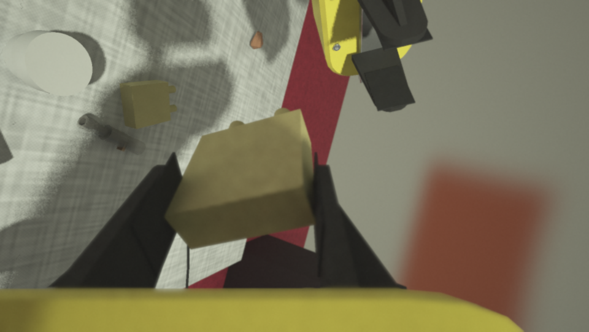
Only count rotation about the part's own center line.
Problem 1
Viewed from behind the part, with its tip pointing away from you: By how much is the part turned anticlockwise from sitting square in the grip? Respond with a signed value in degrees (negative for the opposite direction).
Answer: 17
